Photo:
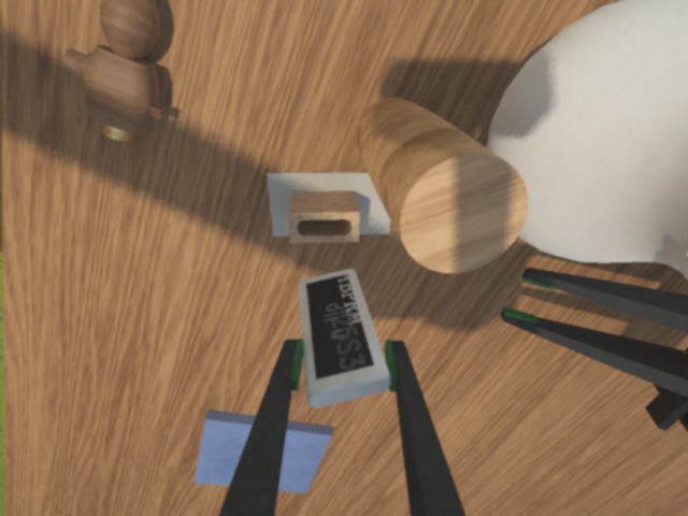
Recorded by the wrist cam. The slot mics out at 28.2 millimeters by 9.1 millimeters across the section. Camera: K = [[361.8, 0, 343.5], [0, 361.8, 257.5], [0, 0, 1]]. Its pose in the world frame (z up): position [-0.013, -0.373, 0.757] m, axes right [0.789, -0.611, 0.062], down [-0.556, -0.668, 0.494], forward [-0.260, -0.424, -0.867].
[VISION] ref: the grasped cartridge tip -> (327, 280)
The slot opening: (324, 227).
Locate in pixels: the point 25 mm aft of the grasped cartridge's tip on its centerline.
(334, 313)
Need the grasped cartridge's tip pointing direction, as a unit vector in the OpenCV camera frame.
[-0.15, -0.49, 0.86]
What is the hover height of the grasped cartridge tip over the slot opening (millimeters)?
30.2
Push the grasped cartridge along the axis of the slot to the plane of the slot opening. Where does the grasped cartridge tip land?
(326, 249)
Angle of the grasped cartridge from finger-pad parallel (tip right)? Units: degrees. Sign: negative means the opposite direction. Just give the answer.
-9
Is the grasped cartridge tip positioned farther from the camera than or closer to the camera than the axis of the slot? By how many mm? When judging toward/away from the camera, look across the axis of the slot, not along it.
12.7 mm farther
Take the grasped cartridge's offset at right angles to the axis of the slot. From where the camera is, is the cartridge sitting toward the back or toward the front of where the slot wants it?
back
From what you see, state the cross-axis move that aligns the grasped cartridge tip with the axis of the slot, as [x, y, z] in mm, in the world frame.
[7.3, 10.4, 0.0]
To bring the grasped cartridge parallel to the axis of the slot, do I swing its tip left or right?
Right
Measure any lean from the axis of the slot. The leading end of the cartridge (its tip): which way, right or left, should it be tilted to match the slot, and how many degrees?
Right, 5°
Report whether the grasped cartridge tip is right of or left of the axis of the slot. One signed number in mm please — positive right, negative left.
0.5
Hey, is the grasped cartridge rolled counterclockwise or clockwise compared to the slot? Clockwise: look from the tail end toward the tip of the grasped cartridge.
Counterclockwise
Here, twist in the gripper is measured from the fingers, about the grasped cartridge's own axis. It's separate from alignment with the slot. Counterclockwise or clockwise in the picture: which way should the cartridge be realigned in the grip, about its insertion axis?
clockwise
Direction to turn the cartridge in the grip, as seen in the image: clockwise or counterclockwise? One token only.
clockwise
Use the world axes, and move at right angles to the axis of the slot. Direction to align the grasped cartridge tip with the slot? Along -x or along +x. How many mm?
7.3 mm +x
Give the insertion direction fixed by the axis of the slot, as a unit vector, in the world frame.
[0.00, 0.00, -1.00]
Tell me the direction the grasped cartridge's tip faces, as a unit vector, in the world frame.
[-0.07, 0.05, -1.00]
